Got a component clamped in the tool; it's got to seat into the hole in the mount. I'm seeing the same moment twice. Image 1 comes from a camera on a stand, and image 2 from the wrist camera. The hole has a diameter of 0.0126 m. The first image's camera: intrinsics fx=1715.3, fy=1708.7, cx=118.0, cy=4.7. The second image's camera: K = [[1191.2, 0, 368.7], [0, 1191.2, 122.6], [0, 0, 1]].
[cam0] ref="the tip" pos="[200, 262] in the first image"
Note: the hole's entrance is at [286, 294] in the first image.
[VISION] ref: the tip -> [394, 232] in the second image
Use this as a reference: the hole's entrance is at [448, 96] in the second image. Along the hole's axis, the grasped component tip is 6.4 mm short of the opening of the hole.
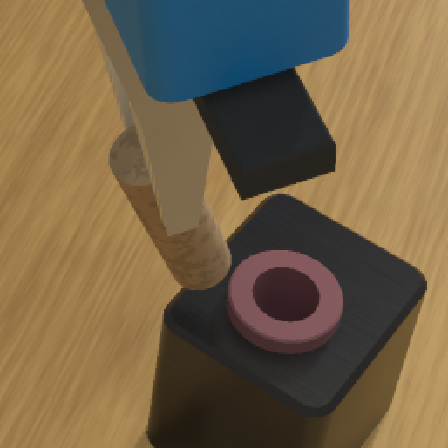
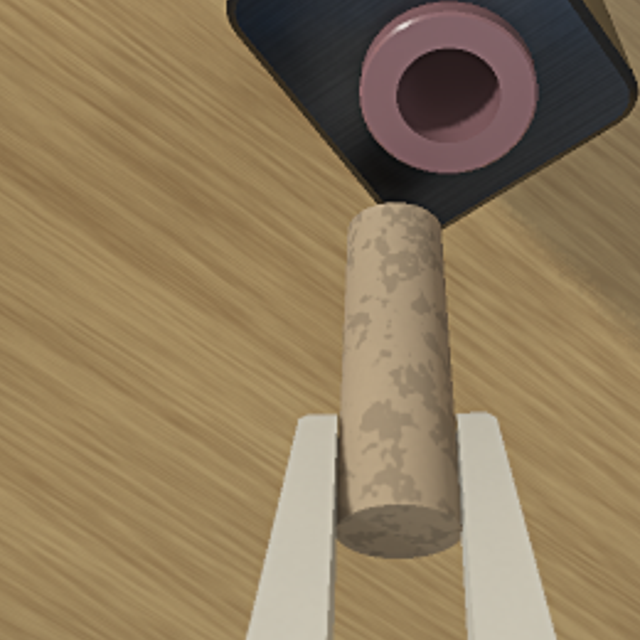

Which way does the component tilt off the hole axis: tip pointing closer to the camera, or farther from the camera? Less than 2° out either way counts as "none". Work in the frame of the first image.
Farther
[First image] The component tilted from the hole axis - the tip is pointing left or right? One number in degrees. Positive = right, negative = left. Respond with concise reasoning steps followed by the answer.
Tip at [200, 262]
10 mm back along its center line: [187, 235]
If it were straight, that would be at [206, 227]
The difference has a component of 17.4 px left
At about 5.61 px/mm, that's 17.4 / 5.61 = 3.1 mm
Its tail end leans asin(3.1 / 10) = 18° that way, so its tip points right
Answer: 18
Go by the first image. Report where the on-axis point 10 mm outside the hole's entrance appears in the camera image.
[293, 260]
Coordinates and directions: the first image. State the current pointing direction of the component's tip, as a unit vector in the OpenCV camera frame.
[0.28, 0.60, 0.75]
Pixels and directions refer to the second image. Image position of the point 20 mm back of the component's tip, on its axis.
[396, 377]
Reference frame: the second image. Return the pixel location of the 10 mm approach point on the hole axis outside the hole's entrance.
[450, 132]
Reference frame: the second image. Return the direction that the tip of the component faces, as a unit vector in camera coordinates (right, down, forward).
[0.00, -0.73, 0.68]
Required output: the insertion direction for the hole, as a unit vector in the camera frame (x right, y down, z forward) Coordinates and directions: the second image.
[0.04, -0.43, 0.90]
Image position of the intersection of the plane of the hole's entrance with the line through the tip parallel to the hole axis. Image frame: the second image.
[395, 206]
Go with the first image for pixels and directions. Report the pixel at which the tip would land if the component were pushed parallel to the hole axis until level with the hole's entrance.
[197, 284]
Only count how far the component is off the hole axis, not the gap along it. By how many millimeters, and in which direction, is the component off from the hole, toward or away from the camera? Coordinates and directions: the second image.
15.1 mm away from the camera
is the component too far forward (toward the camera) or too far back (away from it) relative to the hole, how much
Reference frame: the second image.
too far back, 15.1 mm
